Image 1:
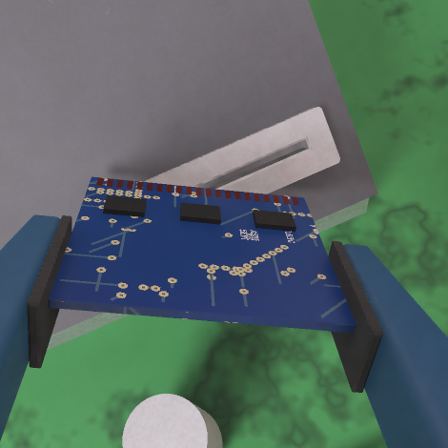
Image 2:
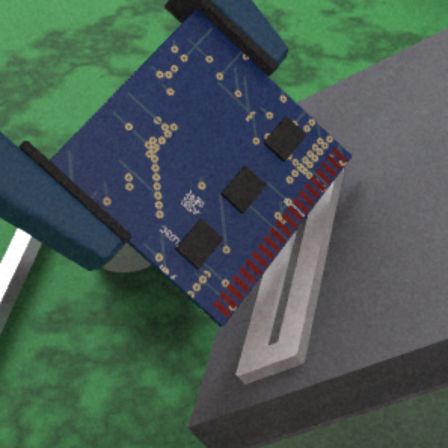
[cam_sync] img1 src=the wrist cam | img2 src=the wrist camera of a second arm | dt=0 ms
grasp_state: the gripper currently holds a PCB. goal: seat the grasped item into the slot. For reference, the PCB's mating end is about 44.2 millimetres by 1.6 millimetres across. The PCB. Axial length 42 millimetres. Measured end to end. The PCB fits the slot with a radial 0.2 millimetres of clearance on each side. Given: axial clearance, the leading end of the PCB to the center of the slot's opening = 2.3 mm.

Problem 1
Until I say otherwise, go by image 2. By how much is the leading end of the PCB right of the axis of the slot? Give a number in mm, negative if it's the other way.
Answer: 1.9
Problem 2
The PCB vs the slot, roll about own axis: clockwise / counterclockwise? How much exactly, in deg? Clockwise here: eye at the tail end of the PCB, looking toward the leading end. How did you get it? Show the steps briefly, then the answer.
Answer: Across its leading end, its midline runs from [223, 325] to [350, 158]
Matched to the slot, that would run from [255, 304] to [319, 181]
So it's rolled about 29° clockwise
So: clockwise, 29°
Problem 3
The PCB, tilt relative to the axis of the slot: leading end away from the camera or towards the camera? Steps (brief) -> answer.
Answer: If it were straight, the PCB would be seen about 62° from end-on
It's seen about 80° from end-on
Its tail end leans 80 - 62 = 18° away from the camera, so its leading end points towards the camera
So: towards
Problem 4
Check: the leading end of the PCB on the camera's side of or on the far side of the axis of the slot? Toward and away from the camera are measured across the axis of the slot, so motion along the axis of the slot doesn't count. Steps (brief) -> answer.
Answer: Leading end at [290, 237], slot at [292, 256]
Gap along the axis ≈ 2.3 mm
Pushed straight in, it lands at [296, 245]
Its miss has a component of 5.3 px away from the camera
Scale that way ≈ 2.54 px/mm
Offset = 5.3 / 2.54 = 2.1 mm
So: far side
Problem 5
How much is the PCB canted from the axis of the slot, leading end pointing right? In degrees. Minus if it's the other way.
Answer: 8
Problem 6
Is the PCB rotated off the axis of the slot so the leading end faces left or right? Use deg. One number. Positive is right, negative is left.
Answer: 8
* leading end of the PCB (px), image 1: [198, 190]
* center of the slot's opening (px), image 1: [210, 186]
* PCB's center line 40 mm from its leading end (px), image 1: [204, 307]
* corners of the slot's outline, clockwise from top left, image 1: [112, 223], [306, 139], [309, 148], [116, 232]
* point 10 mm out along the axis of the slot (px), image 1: [215, 191]
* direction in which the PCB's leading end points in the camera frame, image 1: [-0.01, -0.49, 0.87]
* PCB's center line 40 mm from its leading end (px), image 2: [133, 92]
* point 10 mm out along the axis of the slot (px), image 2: [262, 218]
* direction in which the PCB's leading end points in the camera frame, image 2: [0.73, 0.68, 0.10]
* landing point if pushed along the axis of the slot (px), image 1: [197, 189]
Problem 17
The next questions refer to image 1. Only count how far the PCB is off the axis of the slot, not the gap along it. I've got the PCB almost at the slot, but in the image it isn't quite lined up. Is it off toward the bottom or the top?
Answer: bottom
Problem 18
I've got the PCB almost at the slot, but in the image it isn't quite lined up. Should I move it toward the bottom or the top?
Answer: top
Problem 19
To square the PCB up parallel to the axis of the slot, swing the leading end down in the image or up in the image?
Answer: down
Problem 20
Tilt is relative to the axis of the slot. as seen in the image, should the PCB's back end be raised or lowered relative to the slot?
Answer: it should be raised.
